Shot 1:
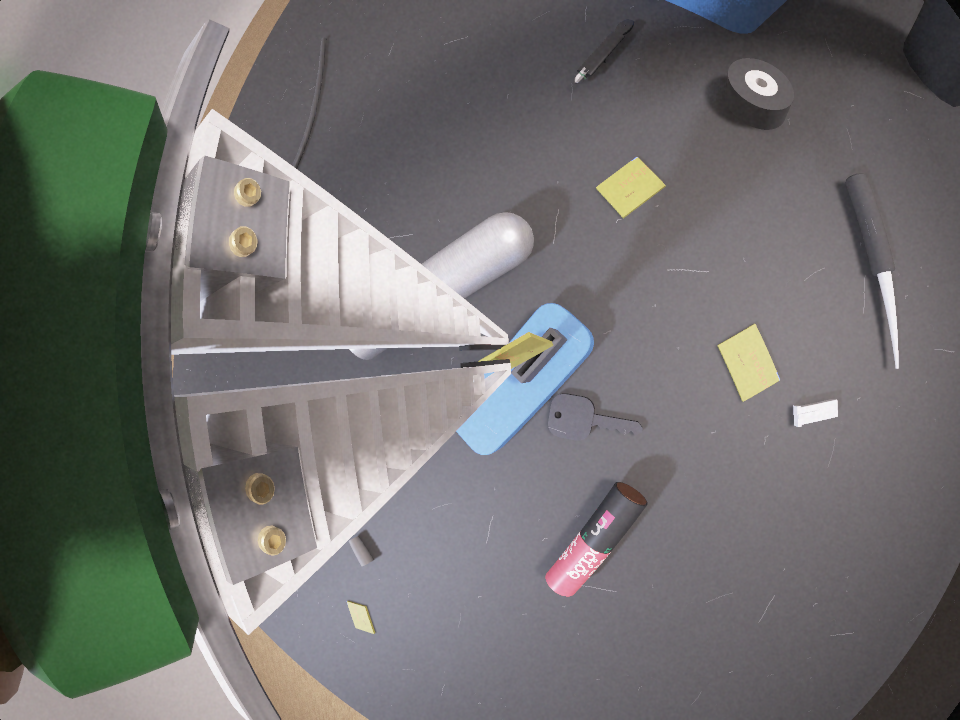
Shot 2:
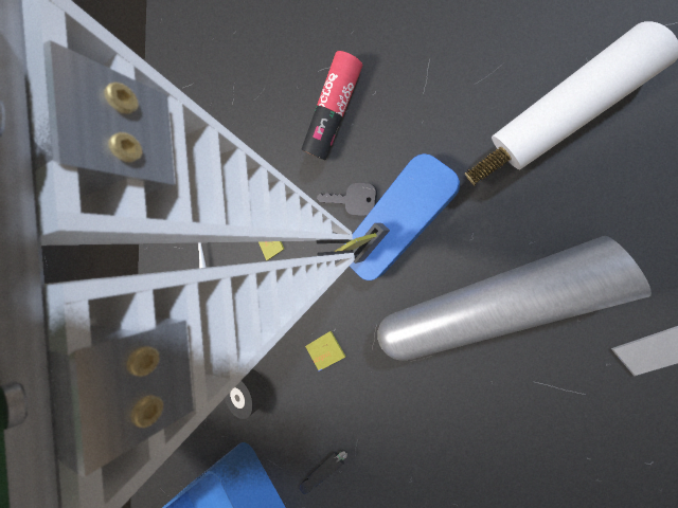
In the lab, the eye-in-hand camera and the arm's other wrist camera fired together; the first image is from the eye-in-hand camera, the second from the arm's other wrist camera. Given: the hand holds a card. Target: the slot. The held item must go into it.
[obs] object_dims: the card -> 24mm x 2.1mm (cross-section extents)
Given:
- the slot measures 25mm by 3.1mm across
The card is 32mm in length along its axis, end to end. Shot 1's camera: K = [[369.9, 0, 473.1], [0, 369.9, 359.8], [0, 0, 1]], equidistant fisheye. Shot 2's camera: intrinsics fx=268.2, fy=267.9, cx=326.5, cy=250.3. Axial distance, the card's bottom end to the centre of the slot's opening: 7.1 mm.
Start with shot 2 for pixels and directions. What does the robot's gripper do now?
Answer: Swing the card's rear end 4 deg toward the top of the picture, pivoting on its leading end. Roll it 19 deg anticlockwise, as seen from its rear end. Then slide it straight in.
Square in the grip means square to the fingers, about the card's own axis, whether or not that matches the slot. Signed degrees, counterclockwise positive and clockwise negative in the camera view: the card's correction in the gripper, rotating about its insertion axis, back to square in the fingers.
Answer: -23°
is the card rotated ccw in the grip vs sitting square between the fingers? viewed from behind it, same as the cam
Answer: yes
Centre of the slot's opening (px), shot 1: (535, 355)
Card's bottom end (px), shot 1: (530, 355)
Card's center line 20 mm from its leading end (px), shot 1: (514, 352)
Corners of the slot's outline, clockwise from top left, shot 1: (550, 334), (554, 338), (521, 376), (516, 372)
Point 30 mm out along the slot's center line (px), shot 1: (513, 354)
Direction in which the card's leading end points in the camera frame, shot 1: [0.47, 0.07, 0.88]
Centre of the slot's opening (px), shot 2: (364, 243)
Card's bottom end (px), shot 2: (360, 243)
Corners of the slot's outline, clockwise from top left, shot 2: (374, 227), (378, 230), (355, 258), (352, 255)
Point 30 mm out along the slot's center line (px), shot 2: (344, 246)
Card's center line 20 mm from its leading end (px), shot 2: (347, 247)
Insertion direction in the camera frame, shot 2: [0.51, -0.07, 0.86]
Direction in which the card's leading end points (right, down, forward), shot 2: [0.48, -0.14, 0.86]
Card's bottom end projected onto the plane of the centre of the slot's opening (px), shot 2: (365, 243)
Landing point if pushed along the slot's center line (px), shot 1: (535, 356)
